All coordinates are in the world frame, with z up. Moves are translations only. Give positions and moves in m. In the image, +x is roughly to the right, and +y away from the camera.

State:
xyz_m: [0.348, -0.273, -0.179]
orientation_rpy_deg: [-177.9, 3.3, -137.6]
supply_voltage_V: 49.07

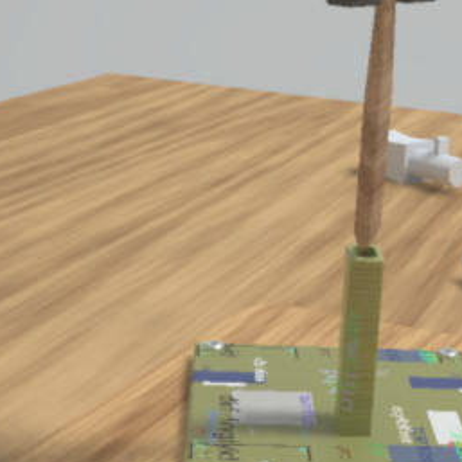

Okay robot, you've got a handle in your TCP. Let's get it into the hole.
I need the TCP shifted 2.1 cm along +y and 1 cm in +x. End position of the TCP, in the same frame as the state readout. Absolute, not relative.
[0.358, -0.252, -0.179]
